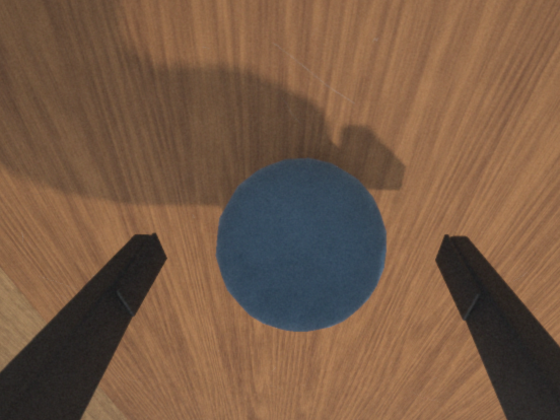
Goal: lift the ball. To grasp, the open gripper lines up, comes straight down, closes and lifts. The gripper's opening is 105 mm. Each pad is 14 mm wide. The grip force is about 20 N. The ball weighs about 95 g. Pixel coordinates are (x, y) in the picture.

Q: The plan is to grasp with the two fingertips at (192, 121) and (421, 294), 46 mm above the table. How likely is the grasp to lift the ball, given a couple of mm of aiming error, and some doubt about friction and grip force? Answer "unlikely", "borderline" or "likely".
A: unlikely
